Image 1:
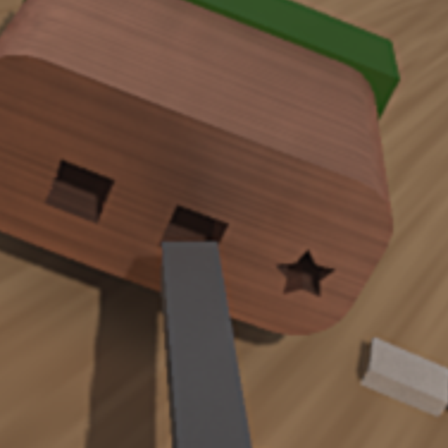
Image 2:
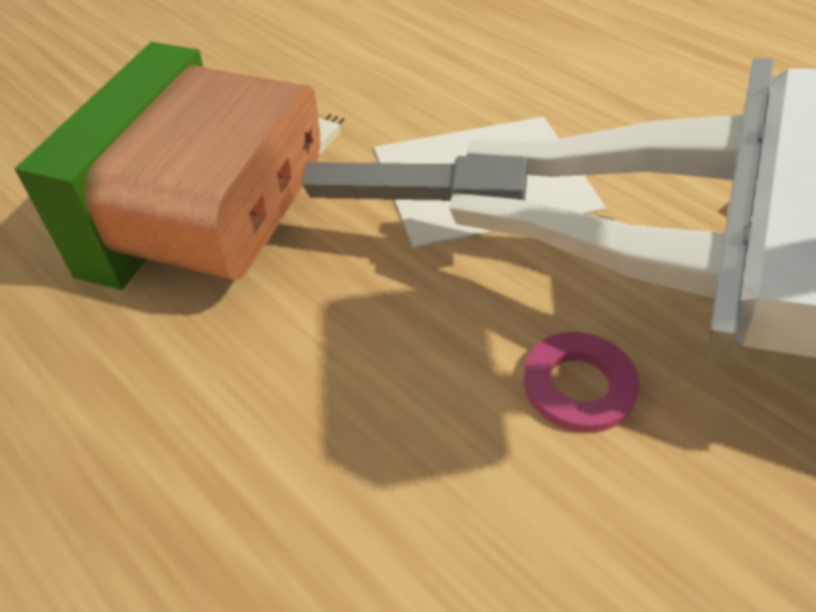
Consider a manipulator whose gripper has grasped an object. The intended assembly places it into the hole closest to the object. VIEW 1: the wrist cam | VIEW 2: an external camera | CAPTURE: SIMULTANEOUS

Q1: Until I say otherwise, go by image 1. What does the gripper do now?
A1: Tilt the object's tail end 8° to the left and 5° away from the viewer, pivoting on its tip. Turn it 19° clockwise, as seen from its tail end. Then push it straight in.
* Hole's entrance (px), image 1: [193, 235]
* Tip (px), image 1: [188, 264]
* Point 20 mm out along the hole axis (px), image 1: [181, 304]
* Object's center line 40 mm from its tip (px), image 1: [206, 415]
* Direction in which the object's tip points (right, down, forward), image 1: [-0.06, -0.31, 0.95]
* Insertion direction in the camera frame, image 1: [0.09, -0.37, 0.92]
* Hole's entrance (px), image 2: [284, 175]
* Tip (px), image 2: [307, 180]
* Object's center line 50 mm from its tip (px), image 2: [443, 182]
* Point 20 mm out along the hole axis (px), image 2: [335, 186]
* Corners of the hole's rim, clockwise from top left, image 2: [288, 156], [292, 178], [280, 194], [276, 173]
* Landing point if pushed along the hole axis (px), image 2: [284, 175]
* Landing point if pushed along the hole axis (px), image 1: [193, 234]
